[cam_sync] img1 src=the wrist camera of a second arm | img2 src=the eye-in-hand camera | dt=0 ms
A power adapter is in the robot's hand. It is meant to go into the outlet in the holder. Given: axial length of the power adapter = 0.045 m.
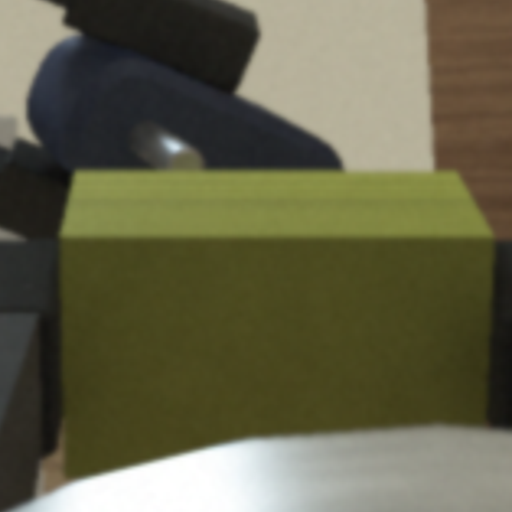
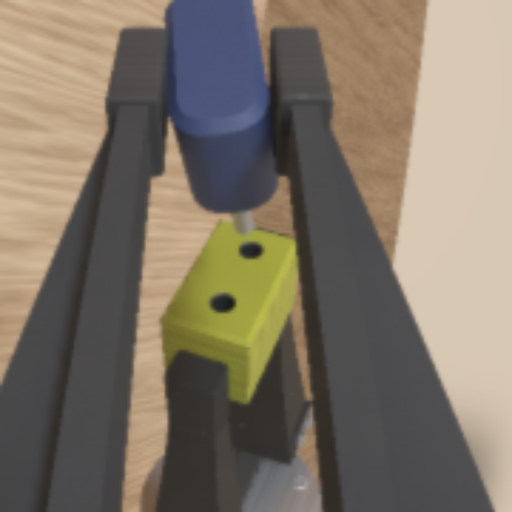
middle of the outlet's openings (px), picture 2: (237, 275)
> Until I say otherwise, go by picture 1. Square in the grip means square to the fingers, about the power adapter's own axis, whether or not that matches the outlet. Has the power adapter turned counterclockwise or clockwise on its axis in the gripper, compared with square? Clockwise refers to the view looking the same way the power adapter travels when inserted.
counterclockwise
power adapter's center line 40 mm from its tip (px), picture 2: (215, 66)
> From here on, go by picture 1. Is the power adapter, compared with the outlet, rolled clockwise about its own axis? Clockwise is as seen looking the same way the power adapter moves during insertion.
no
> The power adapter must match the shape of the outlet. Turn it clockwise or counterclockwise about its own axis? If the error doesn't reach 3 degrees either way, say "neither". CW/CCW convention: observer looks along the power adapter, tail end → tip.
clockwise
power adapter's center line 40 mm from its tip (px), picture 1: (165, 134)
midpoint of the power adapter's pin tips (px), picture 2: (239, 191)
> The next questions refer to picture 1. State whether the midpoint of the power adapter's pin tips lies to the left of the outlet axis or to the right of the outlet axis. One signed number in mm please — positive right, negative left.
0
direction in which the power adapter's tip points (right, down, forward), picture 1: [0.27, 0.23, -0.93]
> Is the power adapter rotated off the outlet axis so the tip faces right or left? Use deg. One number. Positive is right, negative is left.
+16
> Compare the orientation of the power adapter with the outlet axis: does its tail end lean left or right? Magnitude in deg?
left, 16 degrees
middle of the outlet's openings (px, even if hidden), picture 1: (266, 268)
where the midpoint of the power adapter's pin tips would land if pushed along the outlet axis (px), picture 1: (269, 266)
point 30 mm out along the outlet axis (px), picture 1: (255, 194)
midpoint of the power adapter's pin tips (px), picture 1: (259, 198)
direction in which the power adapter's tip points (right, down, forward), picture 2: [0.12, 0.67, 0.73]
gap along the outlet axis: 27 mm
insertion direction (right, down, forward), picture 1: [0.00, 0.27, -0.96]
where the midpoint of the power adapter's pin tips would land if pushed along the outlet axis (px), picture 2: (238, 275)
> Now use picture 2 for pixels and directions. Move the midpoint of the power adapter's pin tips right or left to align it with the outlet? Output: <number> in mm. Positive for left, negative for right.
0
